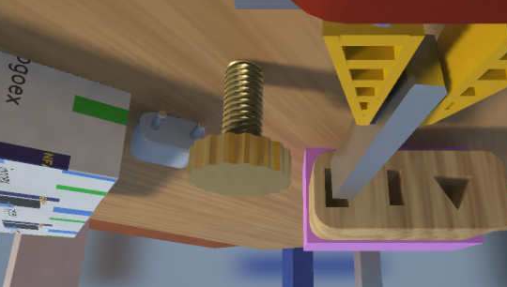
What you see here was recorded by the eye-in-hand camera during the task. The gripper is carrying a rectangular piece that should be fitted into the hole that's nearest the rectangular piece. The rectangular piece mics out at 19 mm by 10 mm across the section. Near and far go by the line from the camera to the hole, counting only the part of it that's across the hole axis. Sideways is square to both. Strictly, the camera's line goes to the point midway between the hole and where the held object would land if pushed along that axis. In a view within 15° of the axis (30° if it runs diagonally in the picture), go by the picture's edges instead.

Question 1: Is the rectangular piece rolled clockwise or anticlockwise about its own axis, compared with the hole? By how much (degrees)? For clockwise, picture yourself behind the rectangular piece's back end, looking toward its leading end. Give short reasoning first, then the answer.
Across its leading end, its midline runs from [333, 180] to [349, 181]
Matched to the hole, that would run from [333, 180] to [349, 181]
So it's rolled about 0°
Answer: 0 degrees
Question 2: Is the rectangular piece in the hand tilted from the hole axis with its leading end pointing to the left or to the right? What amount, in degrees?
4 degrees left
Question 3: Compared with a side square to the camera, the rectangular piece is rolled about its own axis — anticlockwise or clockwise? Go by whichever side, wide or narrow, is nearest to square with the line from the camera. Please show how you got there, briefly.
Across its leading end, its midline runs from [333, 180] to [349, 181]
Square to the camera, that would run from [334, 176] to [348, 185]
So it's rolled about 34° anticlockwise
Answer: Anticlockwise
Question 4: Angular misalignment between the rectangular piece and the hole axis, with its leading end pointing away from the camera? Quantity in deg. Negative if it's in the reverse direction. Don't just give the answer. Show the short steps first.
If it were straight, the rectangular piece would be seen about 21° from end-on
It's seen about 29° from end-on
Its back end leans 29 - 21 = 8° further from the camera, so its leading end points nearer to the camera
Answer: -8
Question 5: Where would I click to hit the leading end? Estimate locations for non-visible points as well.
[341, 180]
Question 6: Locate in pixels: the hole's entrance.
[336, 187]
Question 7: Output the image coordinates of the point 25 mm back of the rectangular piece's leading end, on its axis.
[358, 156]
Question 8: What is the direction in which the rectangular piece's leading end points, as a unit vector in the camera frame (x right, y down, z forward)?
[-0.12, 0.35, 0.93]
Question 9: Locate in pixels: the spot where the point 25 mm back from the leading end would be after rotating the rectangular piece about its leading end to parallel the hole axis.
[350, 160]
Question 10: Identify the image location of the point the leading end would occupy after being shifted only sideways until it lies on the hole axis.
[339, 180]
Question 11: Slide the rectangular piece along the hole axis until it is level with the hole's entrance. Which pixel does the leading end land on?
[338, 187]
